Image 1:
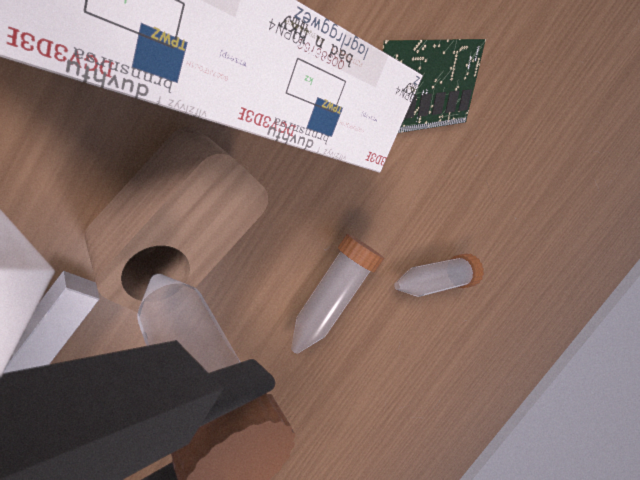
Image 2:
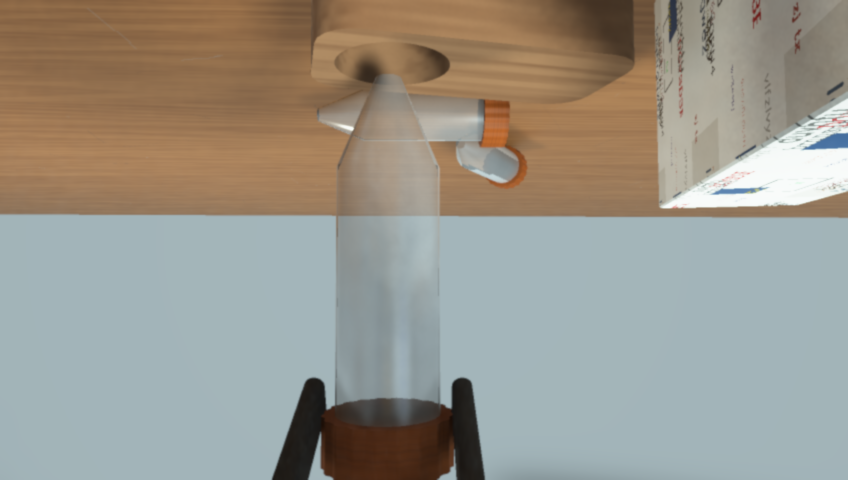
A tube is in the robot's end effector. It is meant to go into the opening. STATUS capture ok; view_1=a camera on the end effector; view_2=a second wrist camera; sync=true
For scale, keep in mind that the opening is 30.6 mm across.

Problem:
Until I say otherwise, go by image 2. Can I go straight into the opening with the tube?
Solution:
Yes. It's lined up and straight, so push it straight in.
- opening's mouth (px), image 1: [156, 274]
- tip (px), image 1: [158, 280]
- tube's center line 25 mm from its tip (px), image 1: [172, 311]
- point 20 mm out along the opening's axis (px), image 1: [168, 298]
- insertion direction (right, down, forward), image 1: [-0.52, -0.47, 0.71]
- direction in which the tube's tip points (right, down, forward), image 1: [-0.52, -0.47, 0.71]
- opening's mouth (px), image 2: [392, 65]
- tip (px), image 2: [388, 78]
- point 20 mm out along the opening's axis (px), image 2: [392, 140]
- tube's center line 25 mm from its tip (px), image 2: [388, 171]
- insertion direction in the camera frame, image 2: [0.00, -1.00, 0.05]
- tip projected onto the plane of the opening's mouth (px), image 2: [388, 66]
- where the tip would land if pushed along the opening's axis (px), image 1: [156, 276]
